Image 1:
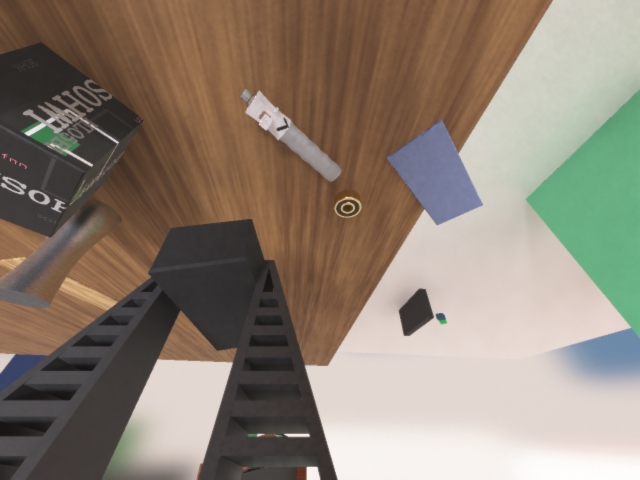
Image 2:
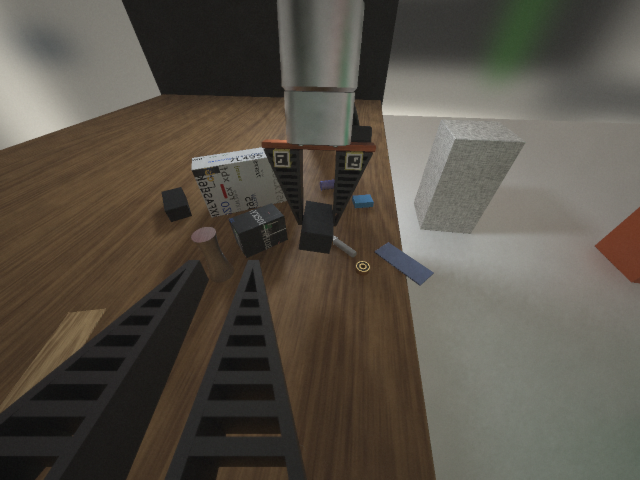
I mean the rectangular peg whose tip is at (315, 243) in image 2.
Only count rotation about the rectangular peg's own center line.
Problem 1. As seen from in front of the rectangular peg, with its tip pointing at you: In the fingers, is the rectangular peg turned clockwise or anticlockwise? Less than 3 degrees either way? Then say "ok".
clockwise
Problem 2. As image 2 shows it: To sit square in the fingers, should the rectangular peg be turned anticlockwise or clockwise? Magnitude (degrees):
anticlockwise, 8 degrees
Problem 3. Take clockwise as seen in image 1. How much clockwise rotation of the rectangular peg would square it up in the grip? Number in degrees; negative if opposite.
8
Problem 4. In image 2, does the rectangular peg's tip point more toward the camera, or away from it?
toward
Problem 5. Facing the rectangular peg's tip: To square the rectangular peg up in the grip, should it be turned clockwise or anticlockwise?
anticlockwise
